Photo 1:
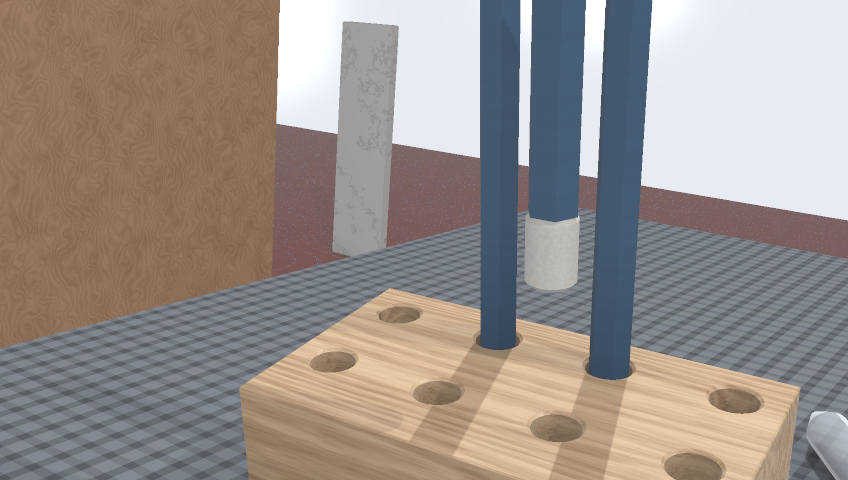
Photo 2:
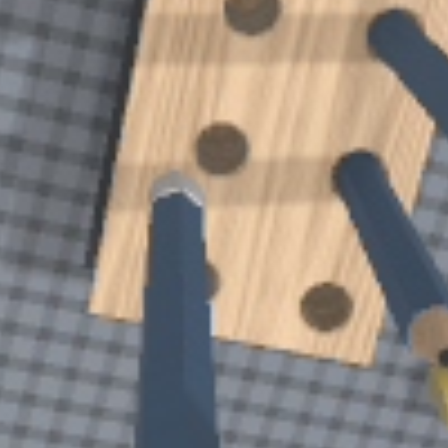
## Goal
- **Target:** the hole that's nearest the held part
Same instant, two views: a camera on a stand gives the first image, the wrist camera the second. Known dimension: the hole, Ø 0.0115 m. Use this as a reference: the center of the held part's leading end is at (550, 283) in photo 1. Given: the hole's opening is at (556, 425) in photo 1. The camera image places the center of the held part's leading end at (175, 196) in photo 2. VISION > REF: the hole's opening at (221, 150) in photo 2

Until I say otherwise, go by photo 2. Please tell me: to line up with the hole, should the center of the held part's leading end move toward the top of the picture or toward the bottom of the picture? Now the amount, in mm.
0.0 mm
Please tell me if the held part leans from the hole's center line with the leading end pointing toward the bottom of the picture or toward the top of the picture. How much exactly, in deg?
0°
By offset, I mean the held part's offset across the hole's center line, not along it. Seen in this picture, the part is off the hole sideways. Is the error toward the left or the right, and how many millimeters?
Toward the left, 9.8 mm
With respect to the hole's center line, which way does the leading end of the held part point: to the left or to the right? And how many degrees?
0°
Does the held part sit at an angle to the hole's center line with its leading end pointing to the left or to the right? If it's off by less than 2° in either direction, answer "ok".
ok
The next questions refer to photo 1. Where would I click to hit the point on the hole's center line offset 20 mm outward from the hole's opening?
(559, 344)
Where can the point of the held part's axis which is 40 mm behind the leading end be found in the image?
(556, 81)
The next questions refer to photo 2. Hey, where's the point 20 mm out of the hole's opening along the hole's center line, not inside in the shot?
(224, 172)
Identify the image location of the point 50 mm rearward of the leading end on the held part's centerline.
(175, 279)
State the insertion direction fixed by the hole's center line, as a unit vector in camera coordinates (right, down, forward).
[0.00, -0.37, 0.93]
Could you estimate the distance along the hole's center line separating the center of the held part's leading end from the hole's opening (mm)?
38.2 mm
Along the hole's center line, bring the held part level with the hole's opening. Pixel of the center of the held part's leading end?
(175, 150)
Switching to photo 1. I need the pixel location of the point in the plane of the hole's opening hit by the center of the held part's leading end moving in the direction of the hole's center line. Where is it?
(545, 449)
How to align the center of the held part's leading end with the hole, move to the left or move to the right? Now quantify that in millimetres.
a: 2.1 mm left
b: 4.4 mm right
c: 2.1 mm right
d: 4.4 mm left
c
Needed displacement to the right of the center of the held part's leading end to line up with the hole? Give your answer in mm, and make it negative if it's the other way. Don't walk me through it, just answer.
+2.1
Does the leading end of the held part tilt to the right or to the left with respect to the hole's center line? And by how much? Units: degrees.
0°
